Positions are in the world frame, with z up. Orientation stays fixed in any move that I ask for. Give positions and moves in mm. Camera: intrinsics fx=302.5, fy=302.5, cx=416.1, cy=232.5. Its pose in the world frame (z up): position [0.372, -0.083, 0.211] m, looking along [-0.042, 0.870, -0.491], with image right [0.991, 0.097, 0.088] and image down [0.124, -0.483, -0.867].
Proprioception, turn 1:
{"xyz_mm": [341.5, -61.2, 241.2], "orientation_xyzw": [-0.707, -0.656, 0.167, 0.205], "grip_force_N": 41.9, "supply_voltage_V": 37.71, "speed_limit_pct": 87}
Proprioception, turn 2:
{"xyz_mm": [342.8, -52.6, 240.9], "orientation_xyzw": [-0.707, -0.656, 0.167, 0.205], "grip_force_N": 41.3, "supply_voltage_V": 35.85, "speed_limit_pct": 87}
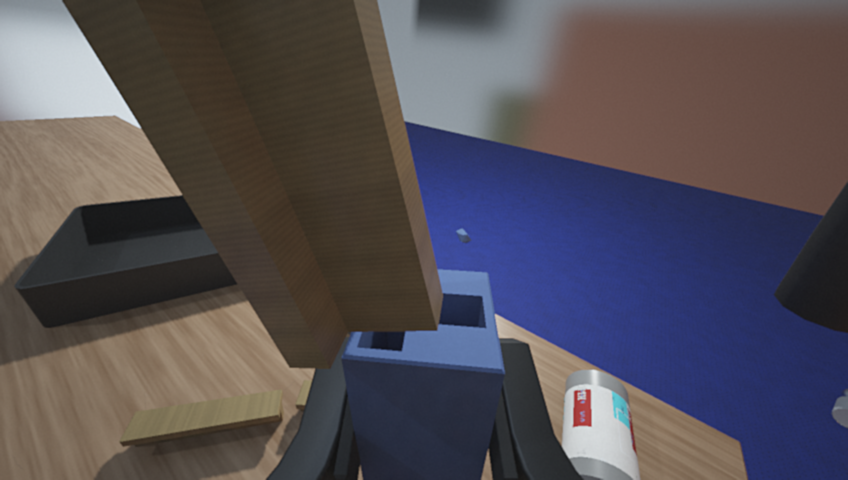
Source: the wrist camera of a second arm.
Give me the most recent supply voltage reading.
35.85 V
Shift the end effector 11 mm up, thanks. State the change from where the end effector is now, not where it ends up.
[0.0, 0.0, 11.0]
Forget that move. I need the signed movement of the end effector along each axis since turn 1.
[1.3, 8.6, -0.3]
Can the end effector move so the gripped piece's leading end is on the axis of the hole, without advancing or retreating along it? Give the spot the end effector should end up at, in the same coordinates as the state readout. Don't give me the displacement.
[349.2, -45.5, 241.5]
